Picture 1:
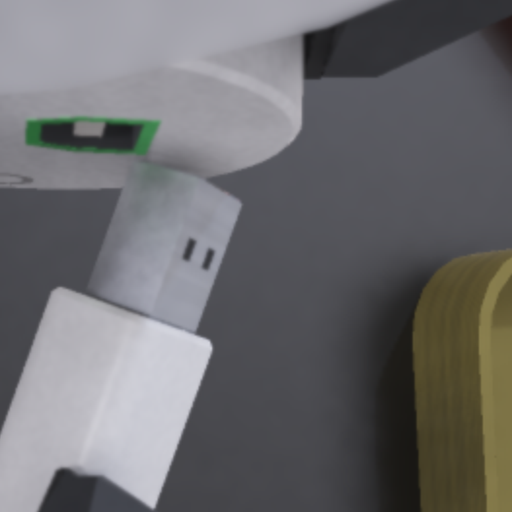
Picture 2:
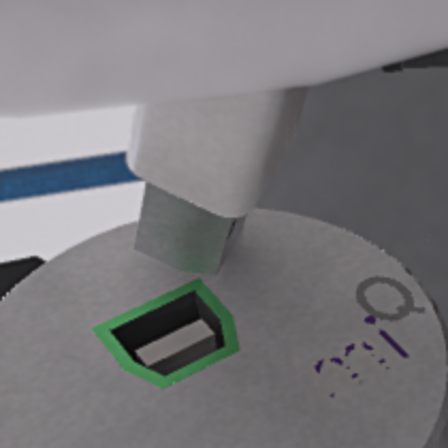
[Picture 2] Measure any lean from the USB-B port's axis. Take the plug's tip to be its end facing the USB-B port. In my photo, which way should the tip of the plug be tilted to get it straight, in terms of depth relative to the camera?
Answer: Toward the camera

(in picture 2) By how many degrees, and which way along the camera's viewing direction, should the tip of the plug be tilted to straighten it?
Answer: 14.3° toward the camera

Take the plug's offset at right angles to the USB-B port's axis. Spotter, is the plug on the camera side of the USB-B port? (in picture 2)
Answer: No

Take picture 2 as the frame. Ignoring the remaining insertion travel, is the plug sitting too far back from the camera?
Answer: Yes.

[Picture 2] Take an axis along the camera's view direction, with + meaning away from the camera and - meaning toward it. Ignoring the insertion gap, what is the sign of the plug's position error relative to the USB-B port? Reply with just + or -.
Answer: +

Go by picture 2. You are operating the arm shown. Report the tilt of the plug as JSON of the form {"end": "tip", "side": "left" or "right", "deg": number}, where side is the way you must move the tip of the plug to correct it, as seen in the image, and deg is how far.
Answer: {"end": "tip", "side": "right", "deg": 13.9}

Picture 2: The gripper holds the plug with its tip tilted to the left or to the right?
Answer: The tip is tilted to the left.

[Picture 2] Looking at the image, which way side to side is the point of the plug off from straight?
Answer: Left

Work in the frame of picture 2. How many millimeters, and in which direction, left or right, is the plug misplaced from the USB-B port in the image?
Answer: 3.1 mm, right

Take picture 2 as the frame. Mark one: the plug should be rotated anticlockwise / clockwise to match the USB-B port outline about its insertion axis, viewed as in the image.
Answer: clockwise
